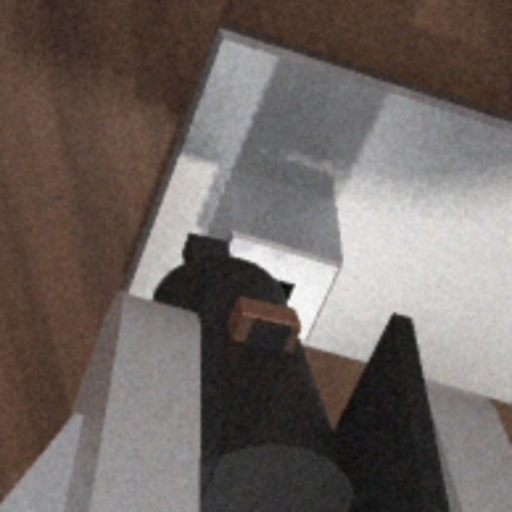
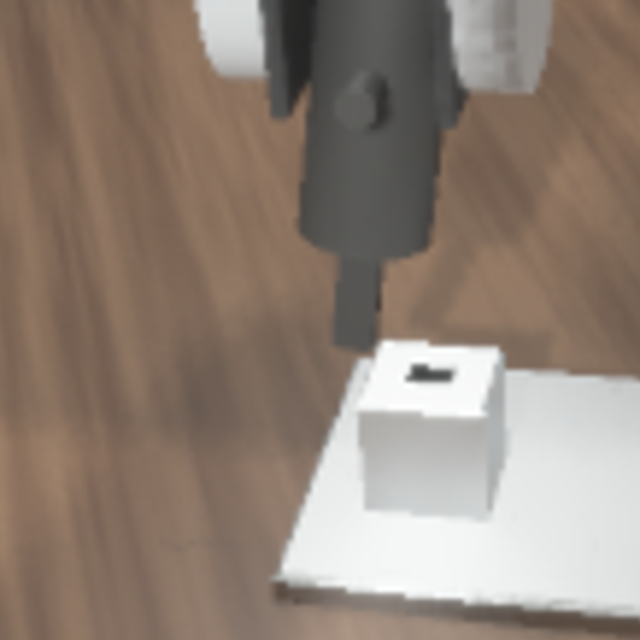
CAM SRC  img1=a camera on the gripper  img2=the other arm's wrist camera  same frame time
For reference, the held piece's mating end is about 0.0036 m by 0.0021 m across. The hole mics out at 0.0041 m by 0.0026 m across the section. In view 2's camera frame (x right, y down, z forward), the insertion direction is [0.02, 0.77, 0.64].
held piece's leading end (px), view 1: [204, 246]
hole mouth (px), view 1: [270, 289]
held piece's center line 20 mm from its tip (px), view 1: [235, 374]
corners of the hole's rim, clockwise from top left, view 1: [253, 271], [296, 284], [286, 306], [244, 294]
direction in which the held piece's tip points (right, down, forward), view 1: [-0.16, -0.38, 0.91]
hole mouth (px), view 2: [431, 375]
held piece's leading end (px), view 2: [353, 344]
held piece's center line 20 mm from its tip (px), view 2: [374, 130]
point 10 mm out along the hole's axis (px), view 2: [425, 275]
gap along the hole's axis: 0.5 mm
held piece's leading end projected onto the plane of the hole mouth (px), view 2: [354, 349]
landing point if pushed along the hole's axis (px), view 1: [204, 243]
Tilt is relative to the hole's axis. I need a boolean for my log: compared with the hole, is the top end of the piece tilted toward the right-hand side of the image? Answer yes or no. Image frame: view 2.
yes
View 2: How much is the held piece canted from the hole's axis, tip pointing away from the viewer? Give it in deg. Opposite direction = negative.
-6
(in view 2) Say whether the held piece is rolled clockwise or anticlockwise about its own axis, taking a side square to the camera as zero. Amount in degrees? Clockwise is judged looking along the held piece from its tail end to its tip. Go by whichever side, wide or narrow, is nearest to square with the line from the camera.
Can't tell exactly from this view: somewhere between 44° clockwise and 10° anticlockwise. I'd look again from closer, or from another side.
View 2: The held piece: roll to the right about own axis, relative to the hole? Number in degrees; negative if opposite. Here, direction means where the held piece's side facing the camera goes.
0
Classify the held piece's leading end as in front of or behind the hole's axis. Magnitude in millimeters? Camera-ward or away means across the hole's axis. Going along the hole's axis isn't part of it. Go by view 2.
behind, 4.5 mm
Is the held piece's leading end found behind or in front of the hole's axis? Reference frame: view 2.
behind
